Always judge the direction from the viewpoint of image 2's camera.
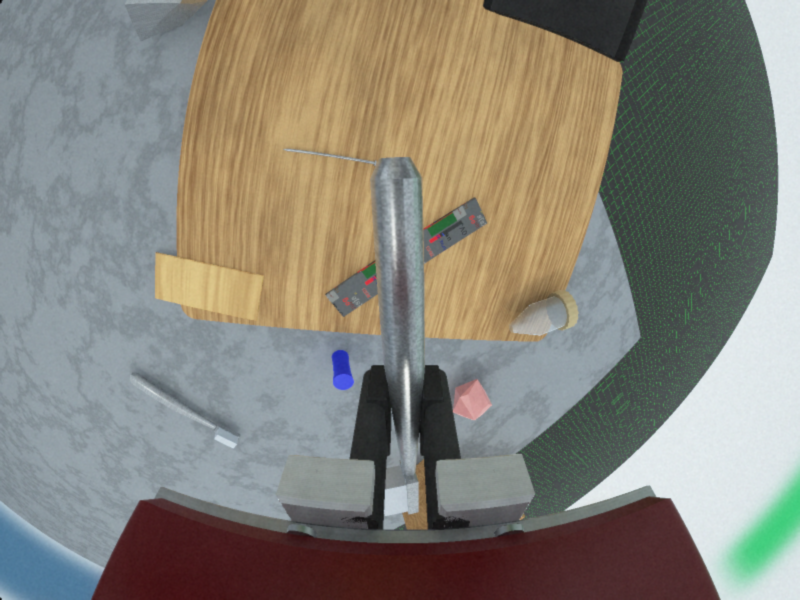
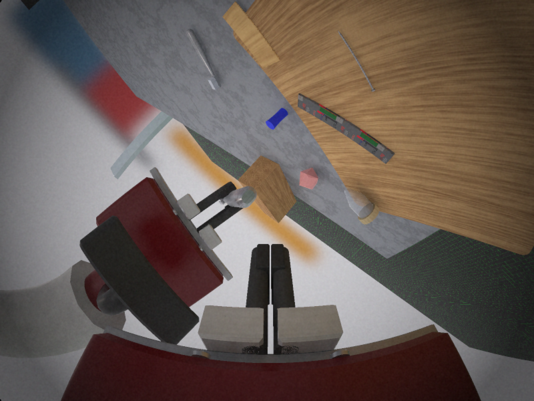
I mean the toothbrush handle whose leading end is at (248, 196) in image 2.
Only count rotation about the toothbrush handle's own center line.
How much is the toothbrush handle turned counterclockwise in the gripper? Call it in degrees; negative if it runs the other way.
14

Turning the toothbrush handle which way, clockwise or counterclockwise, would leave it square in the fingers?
clockwise
